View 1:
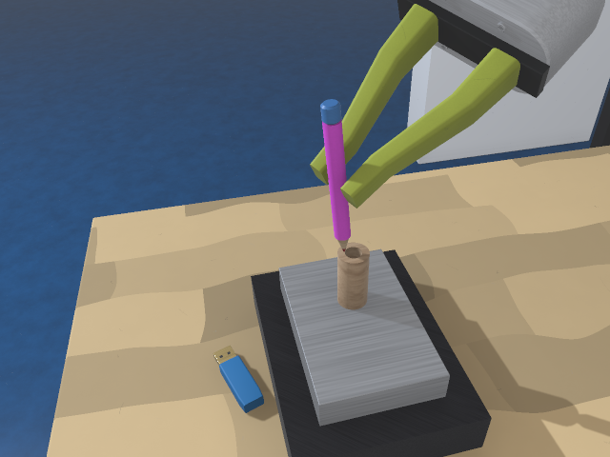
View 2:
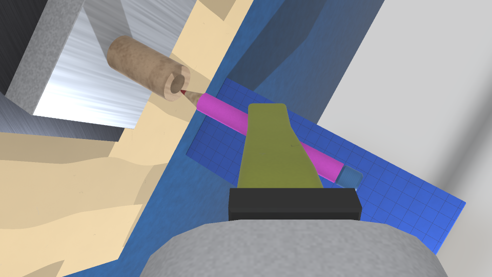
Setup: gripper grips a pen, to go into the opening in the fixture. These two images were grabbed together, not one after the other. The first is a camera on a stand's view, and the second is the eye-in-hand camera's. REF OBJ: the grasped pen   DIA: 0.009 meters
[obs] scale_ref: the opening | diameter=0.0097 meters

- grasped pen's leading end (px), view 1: (344, 251)
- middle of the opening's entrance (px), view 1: (353, 252)
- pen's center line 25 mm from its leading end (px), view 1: (340, 216)
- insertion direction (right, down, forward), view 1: [0.04, 0.79, 0.62]
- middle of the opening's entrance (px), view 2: (177, 84)
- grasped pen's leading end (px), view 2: (181, 90)
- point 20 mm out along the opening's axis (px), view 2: (211, 103)
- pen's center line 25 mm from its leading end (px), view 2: (225, 113)
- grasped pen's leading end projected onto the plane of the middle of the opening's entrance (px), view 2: (180, 90)
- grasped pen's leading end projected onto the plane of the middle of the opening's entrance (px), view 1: (344, 251)

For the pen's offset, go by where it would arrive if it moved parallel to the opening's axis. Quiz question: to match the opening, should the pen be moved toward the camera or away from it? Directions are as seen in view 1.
Toward it

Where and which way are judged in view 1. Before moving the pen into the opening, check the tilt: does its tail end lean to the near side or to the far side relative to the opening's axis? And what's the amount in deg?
3° to the near side

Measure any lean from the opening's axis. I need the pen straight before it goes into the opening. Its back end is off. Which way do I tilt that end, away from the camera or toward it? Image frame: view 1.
Away from the camera.

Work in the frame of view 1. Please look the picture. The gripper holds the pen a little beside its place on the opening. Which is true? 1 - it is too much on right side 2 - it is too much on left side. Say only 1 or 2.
2

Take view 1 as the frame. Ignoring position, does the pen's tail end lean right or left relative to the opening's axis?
left

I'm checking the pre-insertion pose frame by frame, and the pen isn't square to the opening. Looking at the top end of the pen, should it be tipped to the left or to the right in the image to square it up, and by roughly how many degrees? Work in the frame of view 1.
To the right, about 4°
